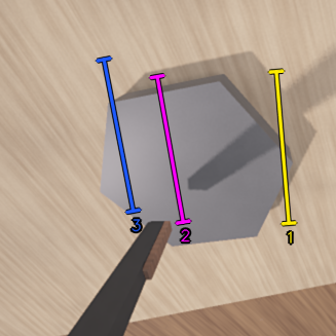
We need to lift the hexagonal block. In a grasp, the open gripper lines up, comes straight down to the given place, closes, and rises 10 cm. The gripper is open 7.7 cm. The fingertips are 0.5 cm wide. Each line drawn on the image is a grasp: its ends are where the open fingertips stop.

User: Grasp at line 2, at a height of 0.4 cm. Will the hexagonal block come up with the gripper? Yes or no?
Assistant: No
